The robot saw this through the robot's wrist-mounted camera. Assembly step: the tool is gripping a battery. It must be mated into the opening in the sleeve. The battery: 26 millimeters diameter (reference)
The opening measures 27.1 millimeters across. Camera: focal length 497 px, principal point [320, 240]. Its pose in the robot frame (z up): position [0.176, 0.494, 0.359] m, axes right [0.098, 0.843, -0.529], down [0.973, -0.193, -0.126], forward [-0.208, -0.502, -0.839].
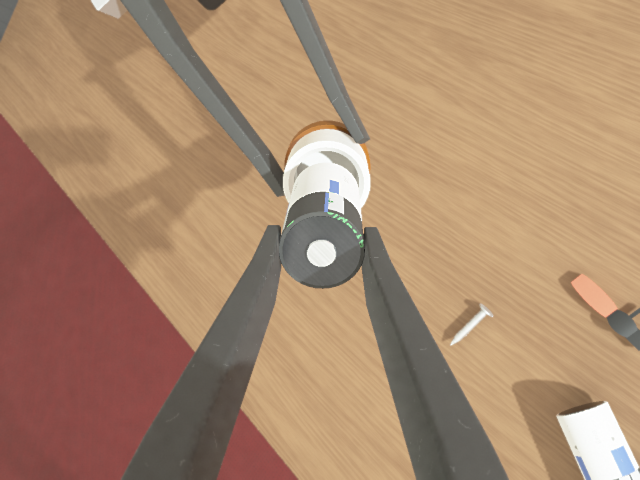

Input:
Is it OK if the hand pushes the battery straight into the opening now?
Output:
Yes. It's lined up and straight, so slide it straight in.

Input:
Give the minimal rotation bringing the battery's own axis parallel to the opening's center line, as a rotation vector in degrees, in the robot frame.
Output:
[0, 0, 0]

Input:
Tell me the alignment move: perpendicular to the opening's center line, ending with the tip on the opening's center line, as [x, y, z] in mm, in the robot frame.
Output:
[-0.2, 0.1, 0.1]
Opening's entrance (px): [326, 184]
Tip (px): [325, 194]
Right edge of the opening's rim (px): [359, 186]
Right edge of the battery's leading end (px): [358, 196]
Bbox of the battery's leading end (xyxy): [292, 162, 358, 224]
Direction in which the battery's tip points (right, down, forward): [0.04, -0.43, 0.90]
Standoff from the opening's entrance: 11 mm
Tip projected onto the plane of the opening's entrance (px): [326, 185]
